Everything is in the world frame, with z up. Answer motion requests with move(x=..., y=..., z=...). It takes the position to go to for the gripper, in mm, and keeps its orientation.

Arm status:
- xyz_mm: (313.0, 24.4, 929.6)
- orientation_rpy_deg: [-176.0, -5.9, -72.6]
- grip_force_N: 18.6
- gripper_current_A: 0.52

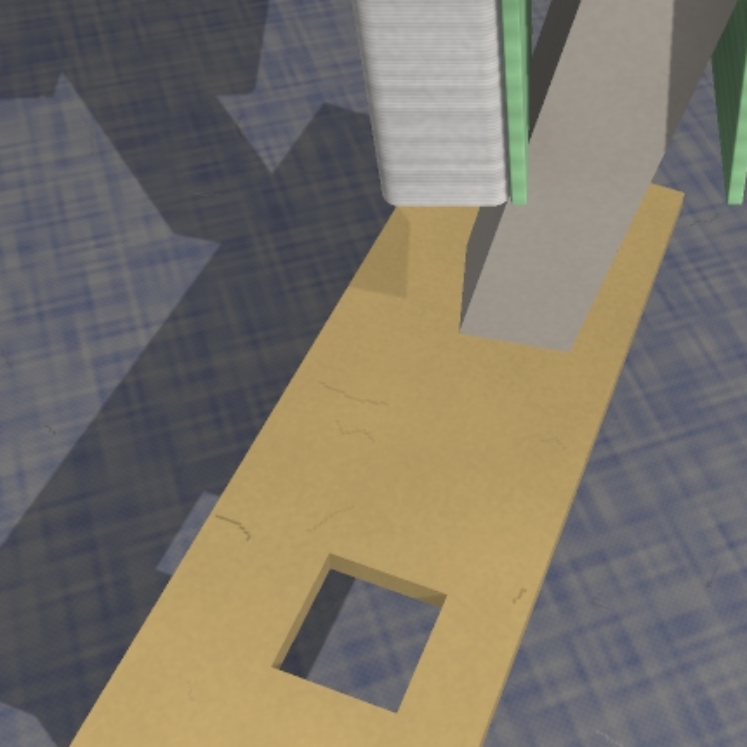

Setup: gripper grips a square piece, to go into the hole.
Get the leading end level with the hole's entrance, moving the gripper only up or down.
move(x=313.0, y=24.4, z=908.8)
